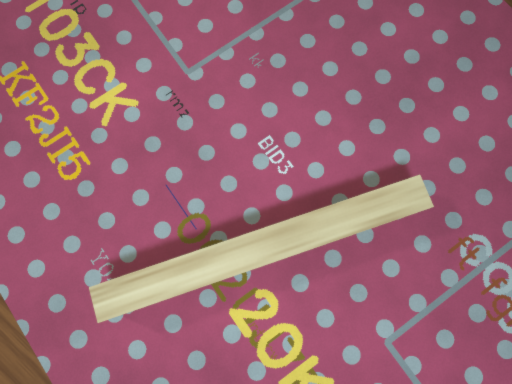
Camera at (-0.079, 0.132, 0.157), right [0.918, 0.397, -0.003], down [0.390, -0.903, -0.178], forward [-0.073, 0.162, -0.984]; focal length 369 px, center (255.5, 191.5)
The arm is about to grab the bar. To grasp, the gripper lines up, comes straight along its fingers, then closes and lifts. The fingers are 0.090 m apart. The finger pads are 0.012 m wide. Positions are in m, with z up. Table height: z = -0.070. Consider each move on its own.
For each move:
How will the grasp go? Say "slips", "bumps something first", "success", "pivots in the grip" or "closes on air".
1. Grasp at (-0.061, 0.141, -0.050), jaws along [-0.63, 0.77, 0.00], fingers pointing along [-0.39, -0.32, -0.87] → success
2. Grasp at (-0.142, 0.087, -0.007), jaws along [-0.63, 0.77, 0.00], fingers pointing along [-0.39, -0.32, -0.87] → closes on air
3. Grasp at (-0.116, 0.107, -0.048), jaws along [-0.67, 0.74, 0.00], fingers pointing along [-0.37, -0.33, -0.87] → success
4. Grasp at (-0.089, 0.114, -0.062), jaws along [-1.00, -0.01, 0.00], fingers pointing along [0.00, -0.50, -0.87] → success
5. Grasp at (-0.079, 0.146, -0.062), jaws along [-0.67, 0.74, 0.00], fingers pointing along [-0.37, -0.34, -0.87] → success
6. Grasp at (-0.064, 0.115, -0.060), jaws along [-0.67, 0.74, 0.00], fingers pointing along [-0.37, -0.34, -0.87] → success
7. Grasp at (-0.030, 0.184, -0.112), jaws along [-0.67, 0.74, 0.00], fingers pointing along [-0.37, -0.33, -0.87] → bumps something first
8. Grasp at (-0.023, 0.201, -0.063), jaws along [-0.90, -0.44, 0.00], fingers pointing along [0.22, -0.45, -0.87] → slips
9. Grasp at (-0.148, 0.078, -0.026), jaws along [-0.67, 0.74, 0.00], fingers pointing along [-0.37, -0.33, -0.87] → closes on air
